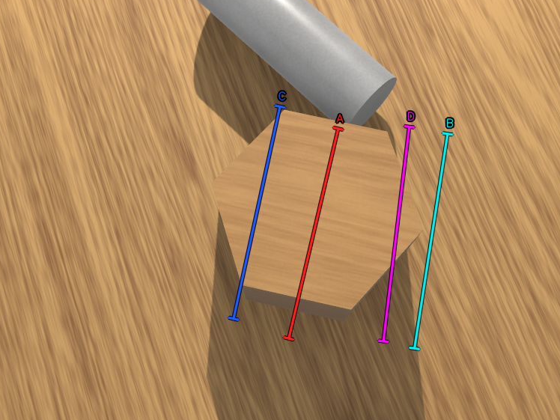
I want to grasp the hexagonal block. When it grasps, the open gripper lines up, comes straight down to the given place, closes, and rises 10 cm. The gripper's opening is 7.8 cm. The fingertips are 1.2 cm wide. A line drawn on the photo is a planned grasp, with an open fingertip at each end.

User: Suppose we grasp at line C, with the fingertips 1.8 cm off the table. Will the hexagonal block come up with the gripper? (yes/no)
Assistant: yes
